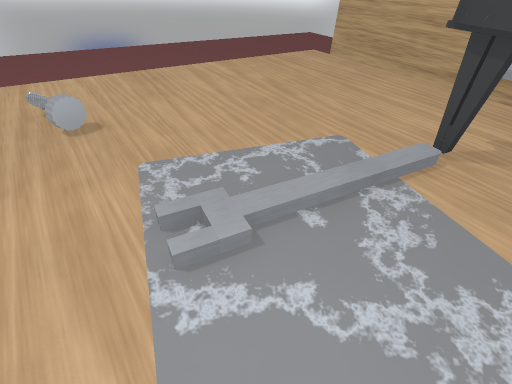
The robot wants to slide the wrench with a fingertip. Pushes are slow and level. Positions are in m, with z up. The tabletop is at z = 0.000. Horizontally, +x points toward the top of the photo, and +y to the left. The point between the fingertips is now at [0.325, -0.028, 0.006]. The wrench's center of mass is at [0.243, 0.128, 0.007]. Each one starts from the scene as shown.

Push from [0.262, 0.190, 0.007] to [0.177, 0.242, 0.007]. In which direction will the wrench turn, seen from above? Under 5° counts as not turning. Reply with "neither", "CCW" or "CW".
CCW

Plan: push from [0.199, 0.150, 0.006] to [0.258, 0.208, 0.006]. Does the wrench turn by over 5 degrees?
Yes

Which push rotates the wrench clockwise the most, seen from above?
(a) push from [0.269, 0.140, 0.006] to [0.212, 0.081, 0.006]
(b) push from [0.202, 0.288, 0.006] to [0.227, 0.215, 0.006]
(a)
